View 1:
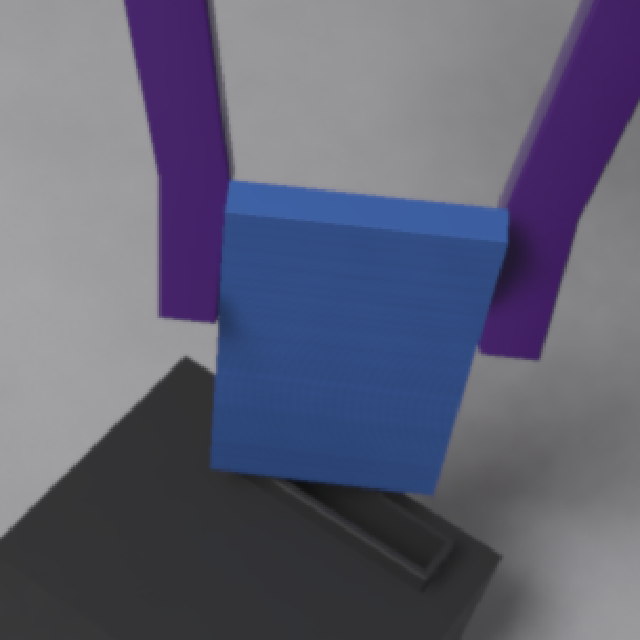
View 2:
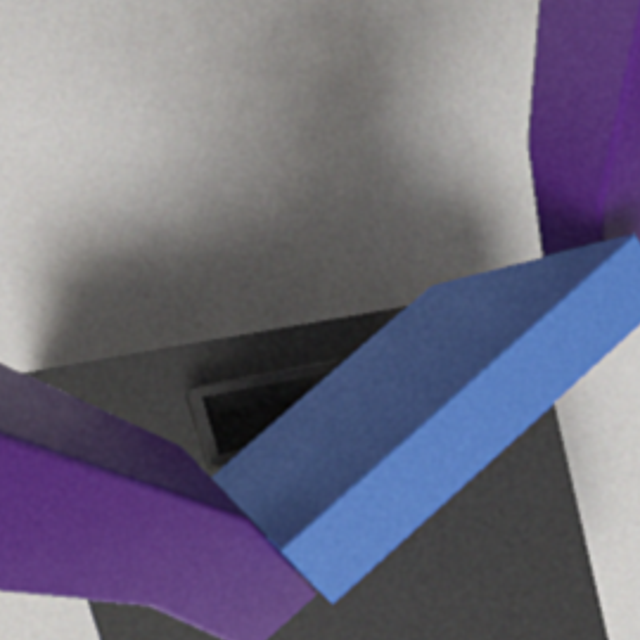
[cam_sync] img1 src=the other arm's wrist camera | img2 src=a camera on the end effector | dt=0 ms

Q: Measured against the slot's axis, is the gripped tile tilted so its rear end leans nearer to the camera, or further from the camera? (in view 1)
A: Nearer

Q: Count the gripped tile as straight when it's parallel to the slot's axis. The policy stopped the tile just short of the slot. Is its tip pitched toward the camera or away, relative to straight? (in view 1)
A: Its tip is pitched away from the camera.

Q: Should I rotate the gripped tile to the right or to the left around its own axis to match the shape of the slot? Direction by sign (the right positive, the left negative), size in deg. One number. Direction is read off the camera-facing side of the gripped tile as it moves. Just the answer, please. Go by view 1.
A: -29

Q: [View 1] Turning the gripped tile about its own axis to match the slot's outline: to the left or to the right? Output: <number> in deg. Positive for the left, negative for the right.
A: 29

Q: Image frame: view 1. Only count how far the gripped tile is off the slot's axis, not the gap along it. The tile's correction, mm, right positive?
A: 4.4 mm

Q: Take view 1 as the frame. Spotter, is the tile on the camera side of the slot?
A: No

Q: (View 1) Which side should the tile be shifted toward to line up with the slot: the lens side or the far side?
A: the lens side

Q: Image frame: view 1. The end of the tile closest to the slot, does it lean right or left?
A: It leans right.

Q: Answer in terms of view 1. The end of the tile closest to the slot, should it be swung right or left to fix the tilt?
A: It should be swung left.
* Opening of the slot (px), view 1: (337, 493)
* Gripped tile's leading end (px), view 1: (322, 468)
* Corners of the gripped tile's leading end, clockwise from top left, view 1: (214, 440), (435, 467), (433, 496), (210, 469)
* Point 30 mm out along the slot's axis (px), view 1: (370, 398)
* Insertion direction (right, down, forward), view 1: [-0.11, 0.60, 0.80]
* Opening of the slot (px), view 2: (360, 395)
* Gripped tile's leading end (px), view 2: (337, 399)
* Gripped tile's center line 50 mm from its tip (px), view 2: (418, 408)
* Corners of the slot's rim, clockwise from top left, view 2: (201, 396), (492, 341), (505, 395), (218, 455)
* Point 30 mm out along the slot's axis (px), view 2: (407, 368)
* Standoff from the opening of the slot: 4.5 mm
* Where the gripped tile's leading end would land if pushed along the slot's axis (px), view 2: (331, 402)
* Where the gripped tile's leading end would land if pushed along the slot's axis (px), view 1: (318, 481)
